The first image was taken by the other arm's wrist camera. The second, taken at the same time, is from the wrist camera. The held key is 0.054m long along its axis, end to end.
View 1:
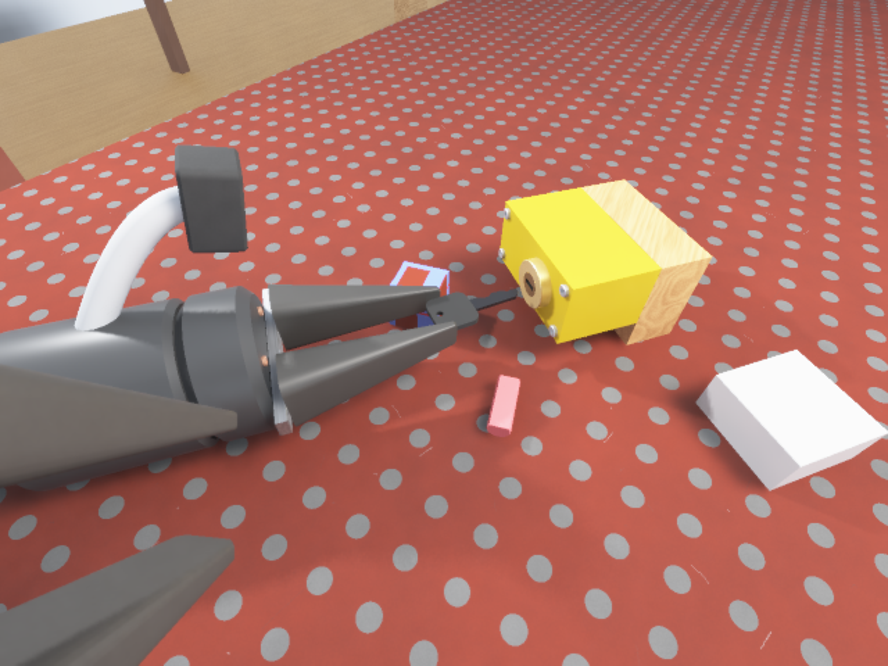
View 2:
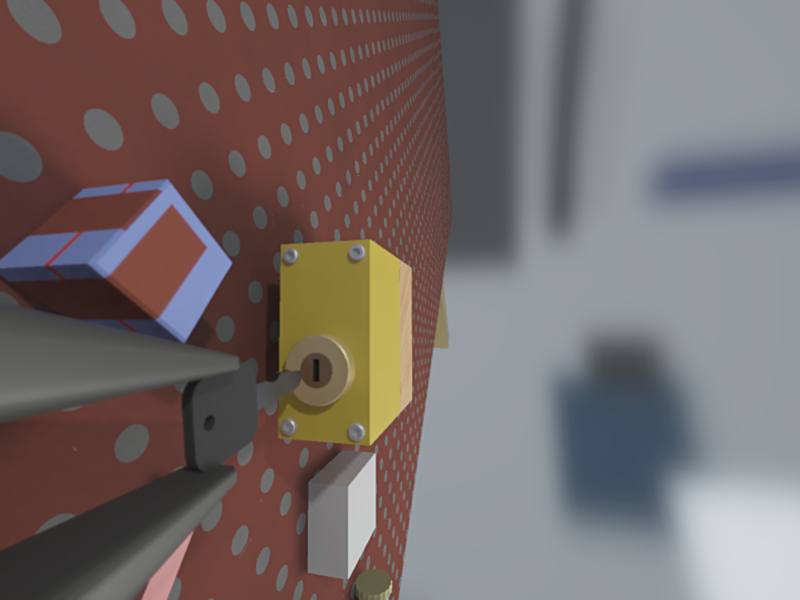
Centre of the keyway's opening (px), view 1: [529, 284]
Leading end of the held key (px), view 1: [516, 291]
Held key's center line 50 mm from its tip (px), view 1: [438, 316]
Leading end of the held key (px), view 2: [299, 373]
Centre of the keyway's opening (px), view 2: [316, 370]
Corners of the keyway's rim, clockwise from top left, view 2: [313, 359], [319, 359], [319, 382], [313, 381]
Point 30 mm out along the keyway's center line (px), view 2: [273, 383]
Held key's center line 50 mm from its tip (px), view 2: [201, 424]
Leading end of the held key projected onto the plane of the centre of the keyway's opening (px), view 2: [309, 370]
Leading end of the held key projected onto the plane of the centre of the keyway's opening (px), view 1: [528, 288]

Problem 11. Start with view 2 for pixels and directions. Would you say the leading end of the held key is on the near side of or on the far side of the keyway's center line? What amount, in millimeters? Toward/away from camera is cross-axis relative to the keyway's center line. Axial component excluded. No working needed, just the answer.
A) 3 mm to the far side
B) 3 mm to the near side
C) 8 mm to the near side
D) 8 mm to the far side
A

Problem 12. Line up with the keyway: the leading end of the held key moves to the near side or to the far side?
Near side

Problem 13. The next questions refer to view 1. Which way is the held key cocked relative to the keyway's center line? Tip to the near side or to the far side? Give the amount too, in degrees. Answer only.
Far side, 5 degrees

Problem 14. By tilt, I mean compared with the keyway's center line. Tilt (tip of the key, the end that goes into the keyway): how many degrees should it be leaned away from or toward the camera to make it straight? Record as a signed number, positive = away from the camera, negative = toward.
-5°
